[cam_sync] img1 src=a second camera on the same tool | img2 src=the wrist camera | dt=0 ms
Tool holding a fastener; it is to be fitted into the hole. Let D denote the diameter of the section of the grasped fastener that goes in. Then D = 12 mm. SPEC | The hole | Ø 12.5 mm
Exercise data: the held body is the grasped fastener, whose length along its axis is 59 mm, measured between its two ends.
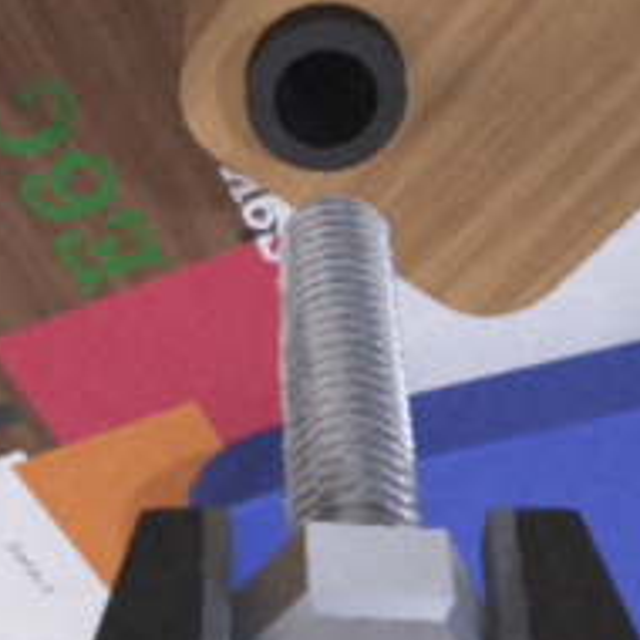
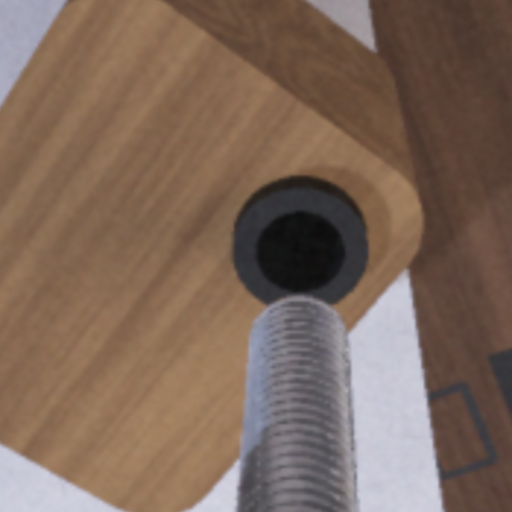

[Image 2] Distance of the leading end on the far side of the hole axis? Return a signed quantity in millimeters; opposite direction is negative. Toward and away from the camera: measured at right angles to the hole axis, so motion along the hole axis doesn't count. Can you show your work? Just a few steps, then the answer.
Image 2: leading end at [299, 337], hole at [300, 252]
Image 1: leading end at [334, 240], hole at [325, 99]
Let g be the gap along the axis, d the offset away from image 2's camera, and s the offset to the right in image 2
s ≈ -0.1 mm
In image 2 it looks 10.1 mm out along the axis: 0.43 g + 0.9 d = 10.1
In image 1 it looks 14.0 mm out along the axis: 0.48 g - 0.88 d - 0.07 s = 14.0
Solving: g = 26.5 mm, d = -1.4 mm
Answer: -1.4
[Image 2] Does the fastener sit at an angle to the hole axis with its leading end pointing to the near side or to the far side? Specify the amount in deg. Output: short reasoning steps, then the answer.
If it were straight, the fastener would be seen about 29° from end-on
It's seen about 29° from end-on
Its rear end leans 29 - 29 = 0°
Answer: 0°
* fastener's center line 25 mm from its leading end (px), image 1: [344, 395]
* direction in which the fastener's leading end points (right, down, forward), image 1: [-0.01, -0.76, 0.65]
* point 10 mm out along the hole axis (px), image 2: [300, 285]
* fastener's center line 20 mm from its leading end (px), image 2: [298, 429]
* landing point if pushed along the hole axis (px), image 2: [299, 243]
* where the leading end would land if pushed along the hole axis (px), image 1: [326, 111]
